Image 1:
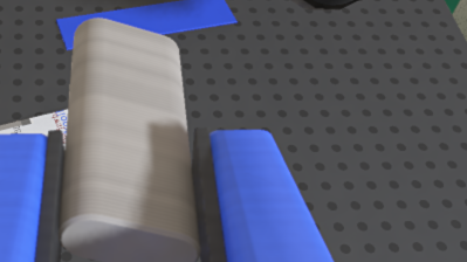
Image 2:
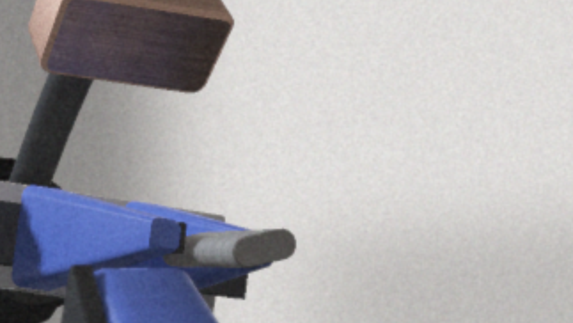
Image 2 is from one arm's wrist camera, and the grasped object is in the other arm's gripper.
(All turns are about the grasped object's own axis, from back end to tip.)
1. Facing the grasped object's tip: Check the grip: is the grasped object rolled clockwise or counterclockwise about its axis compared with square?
counterclockwise
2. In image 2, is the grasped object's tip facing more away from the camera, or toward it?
toward
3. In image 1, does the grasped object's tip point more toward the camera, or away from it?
away
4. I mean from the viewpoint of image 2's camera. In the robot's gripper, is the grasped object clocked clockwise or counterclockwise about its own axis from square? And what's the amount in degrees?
20.2° counterclockwise
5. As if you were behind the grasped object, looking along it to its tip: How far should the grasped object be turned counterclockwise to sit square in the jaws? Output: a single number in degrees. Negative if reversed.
+20.2
